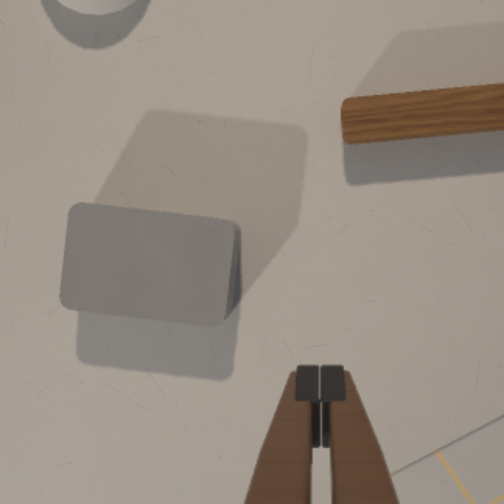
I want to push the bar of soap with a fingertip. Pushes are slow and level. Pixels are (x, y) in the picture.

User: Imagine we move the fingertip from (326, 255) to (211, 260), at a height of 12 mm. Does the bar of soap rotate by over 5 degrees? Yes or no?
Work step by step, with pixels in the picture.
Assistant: In the picture, it goes mostly left.
The center of mass is at (153, 263).
The push's line passes through the center of mass.
Pushing left, through the center of mass, slides it with almost no turn.
Answer: No
